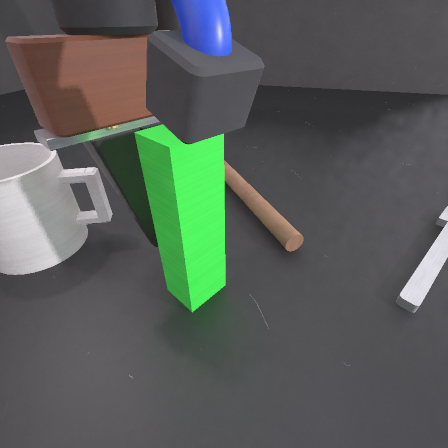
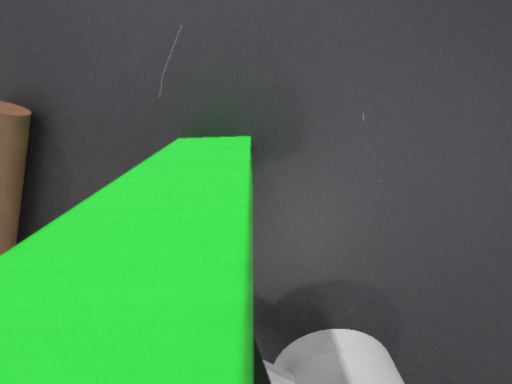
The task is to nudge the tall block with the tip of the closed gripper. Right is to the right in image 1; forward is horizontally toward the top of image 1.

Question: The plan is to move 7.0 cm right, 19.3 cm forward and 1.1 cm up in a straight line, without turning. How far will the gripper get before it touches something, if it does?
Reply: All the way
